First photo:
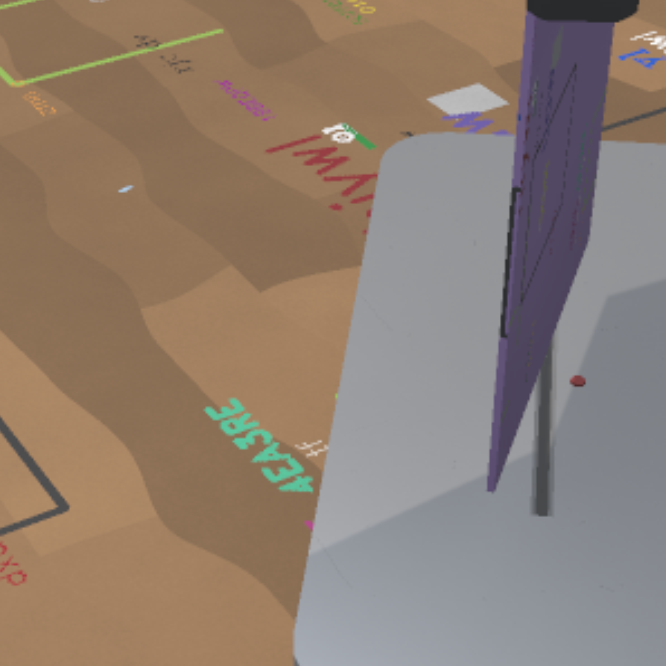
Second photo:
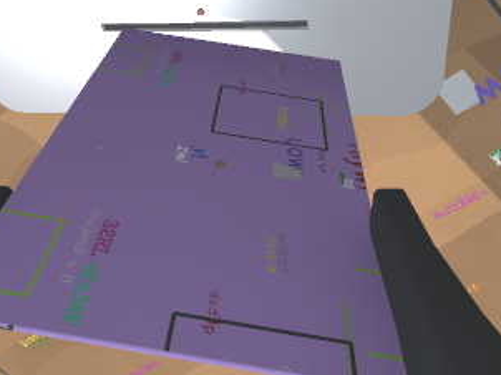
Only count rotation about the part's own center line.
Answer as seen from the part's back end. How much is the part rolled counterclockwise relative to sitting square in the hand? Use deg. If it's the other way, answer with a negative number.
-8
